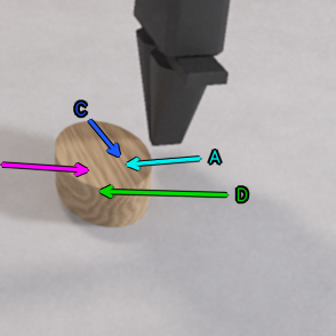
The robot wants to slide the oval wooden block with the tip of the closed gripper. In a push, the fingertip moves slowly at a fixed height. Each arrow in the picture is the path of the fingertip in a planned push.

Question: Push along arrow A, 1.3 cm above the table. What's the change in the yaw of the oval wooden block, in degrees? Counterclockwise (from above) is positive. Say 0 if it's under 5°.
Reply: 0
